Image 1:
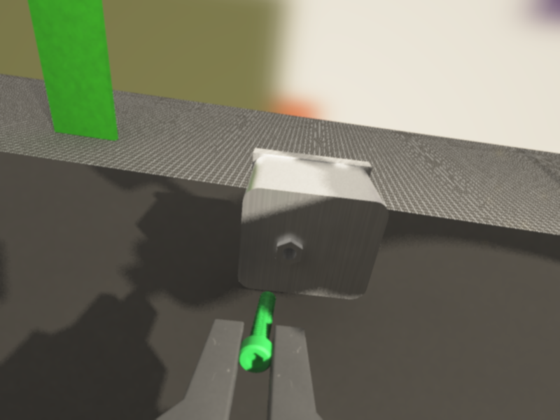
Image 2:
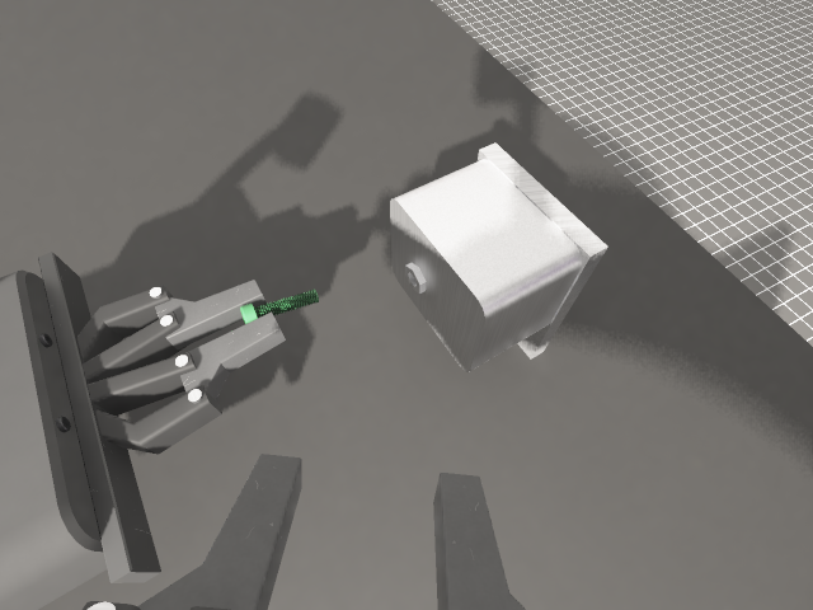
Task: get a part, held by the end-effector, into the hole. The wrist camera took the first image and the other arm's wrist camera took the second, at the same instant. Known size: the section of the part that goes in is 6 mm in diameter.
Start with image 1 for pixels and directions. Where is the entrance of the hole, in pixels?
(289, 253)

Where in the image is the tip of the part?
(267, 298)

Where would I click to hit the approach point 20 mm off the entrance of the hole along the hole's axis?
(288, 280)

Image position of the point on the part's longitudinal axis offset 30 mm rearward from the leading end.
(254, 360)

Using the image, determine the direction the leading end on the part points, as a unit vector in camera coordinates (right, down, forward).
[0.07, -0.29, 0.95]

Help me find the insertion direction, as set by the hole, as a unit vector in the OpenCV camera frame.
[0.02, -0.45, 0.89]

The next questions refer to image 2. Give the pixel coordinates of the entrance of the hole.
(412, 279)

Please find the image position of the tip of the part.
(316, 295)

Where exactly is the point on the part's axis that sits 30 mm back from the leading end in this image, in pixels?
(243, 317)

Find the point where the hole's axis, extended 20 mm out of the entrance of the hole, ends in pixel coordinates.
(373, 299)

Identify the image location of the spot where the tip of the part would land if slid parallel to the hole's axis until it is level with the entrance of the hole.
(402, 254)

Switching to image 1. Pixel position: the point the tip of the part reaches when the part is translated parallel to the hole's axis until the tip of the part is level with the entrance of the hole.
(273, 236)

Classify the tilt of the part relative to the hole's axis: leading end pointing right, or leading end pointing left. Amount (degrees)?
right, 3 degrees

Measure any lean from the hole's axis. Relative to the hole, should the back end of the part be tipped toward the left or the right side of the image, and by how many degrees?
Toward the right side, 3 degrees

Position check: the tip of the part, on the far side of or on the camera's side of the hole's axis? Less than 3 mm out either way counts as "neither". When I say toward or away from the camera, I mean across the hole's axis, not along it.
camera's side

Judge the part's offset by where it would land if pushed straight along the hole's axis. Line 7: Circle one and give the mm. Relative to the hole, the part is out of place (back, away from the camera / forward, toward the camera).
Forward, toward the camera, 9.9 mm

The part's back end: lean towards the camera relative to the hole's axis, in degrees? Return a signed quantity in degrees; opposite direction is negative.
10

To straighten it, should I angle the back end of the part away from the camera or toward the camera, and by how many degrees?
Away from the camera, 10 degrees

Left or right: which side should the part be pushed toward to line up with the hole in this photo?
right

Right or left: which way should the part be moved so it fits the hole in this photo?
right
